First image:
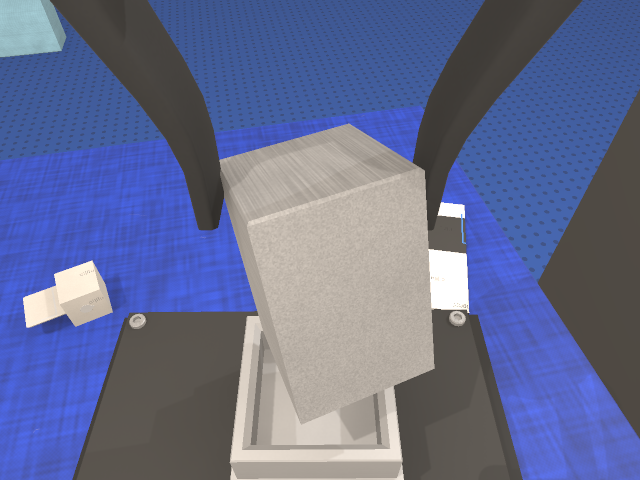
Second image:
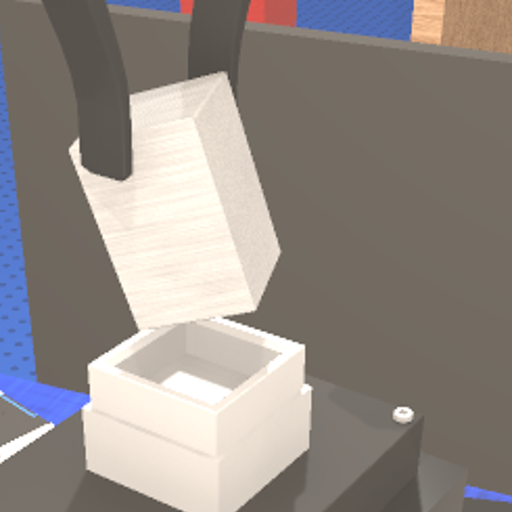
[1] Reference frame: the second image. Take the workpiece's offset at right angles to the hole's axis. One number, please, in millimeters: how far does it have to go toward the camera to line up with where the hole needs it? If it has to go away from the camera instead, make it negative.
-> +6.2 mm

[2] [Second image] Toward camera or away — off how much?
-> 6.2 mm away from the camera.

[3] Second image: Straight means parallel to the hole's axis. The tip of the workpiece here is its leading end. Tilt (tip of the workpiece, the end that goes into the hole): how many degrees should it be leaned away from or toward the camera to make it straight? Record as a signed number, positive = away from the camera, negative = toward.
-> 2°

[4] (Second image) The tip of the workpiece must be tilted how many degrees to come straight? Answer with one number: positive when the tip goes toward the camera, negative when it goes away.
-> -2°

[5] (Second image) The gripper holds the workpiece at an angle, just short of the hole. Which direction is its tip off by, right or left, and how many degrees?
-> Right, 18 degrees

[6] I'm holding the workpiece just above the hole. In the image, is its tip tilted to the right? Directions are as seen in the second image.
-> Yes

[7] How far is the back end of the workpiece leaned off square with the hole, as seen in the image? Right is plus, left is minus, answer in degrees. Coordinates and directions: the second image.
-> -18°

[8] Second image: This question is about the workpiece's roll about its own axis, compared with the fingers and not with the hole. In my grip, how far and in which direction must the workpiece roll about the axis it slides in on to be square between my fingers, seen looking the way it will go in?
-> 20° clockwise

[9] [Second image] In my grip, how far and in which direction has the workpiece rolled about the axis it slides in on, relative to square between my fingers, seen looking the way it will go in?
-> 20° counterclockwise

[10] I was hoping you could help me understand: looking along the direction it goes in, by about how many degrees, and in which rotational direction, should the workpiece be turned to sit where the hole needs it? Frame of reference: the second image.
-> 21° clockwise

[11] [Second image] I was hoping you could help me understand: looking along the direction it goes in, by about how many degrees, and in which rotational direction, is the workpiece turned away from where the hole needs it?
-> 21° counterclockwise

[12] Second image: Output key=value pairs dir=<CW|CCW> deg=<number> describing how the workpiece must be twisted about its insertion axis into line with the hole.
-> dir=CW deg=21

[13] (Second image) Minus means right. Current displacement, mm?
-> -4.4 mm
